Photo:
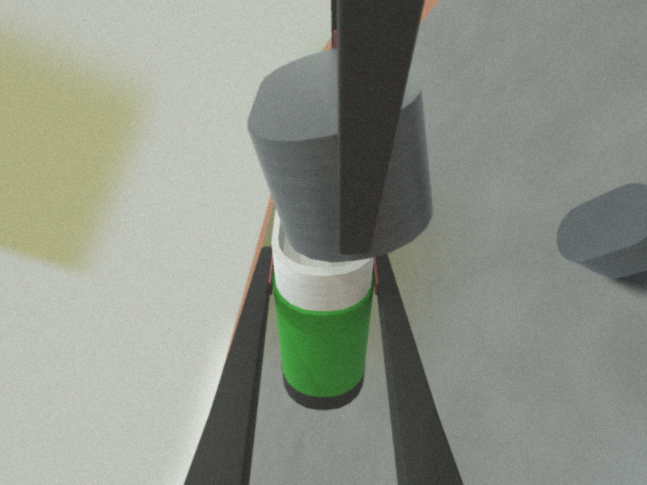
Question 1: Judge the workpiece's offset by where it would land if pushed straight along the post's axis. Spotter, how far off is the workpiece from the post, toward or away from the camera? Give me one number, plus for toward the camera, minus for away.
+10.4 mm
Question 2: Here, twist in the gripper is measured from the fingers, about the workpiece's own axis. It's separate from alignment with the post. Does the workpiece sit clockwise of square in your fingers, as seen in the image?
No
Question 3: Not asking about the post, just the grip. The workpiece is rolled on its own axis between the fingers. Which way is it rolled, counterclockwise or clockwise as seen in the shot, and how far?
Counterclockwise, 2°
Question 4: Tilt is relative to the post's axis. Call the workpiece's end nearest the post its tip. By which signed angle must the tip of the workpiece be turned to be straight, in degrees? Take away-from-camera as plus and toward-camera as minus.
+4°
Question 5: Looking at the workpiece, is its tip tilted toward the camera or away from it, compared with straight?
toward
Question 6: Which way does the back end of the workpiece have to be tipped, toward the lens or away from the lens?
Toward the lens
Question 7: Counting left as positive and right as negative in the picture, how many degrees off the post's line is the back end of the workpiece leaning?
13°
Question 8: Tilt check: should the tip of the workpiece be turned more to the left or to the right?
left
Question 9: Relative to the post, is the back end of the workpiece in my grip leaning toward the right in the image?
No
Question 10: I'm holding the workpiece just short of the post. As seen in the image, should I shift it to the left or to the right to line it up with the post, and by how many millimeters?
To the left, 8.4 mm
